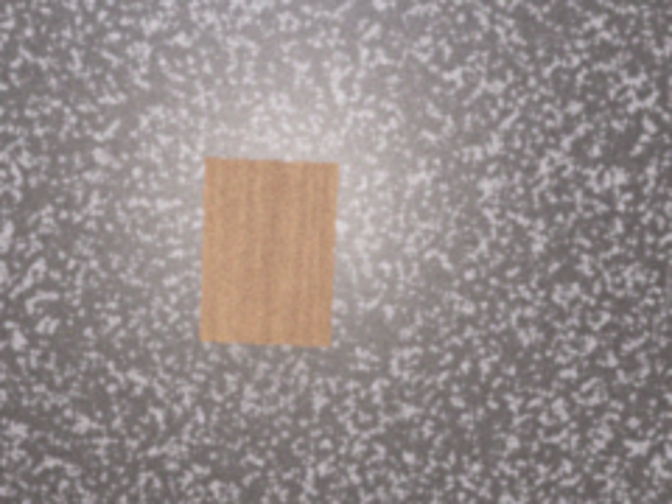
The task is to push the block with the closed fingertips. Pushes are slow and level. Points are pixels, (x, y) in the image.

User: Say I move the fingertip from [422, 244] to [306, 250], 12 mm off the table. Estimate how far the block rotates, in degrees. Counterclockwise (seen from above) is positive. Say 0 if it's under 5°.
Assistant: 0
